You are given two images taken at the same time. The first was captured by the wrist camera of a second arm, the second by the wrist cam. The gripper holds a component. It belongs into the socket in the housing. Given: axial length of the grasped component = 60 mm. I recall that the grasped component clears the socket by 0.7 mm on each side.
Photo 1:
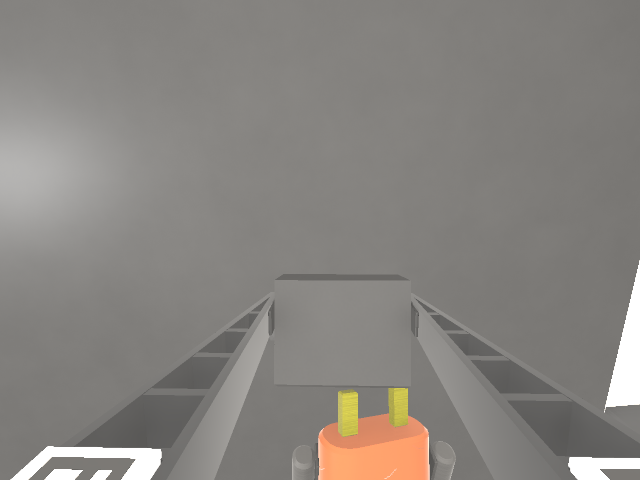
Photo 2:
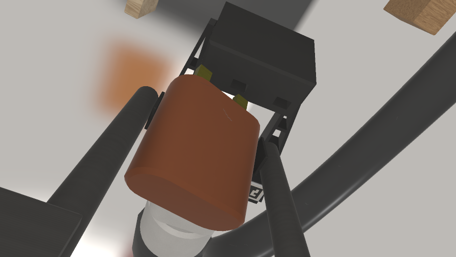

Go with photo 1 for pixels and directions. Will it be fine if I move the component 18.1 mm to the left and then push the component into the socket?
Not yet. Tilt the component's tail end 4° away from the viewer, pivoting on its tip. Roll it 22° anticlockwise, as seen from its tail end. Then make that move, and slide it straight in.

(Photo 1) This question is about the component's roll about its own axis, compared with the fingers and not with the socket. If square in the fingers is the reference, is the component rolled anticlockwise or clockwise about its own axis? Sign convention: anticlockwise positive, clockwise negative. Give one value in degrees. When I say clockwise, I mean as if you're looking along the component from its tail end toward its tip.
-16
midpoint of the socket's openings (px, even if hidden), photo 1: (327, 379)
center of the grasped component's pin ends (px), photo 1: (373, 387)
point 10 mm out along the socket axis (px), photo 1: (327, 405)
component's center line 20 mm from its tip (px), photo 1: (374, 441)
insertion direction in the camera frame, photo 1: [0.00, -1.00, 0.01]
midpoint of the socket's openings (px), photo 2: (260, 94)
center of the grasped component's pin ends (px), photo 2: (223, 85)
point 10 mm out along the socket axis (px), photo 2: (258, 109)
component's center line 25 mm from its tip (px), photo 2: (210, 125)
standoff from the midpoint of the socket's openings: 2.4 mm
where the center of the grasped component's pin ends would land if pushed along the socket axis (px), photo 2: (224, 81)
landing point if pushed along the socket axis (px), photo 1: (373, 381)

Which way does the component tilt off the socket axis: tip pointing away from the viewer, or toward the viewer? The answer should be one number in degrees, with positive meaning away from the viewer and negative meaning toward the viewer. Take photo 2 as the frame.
-4
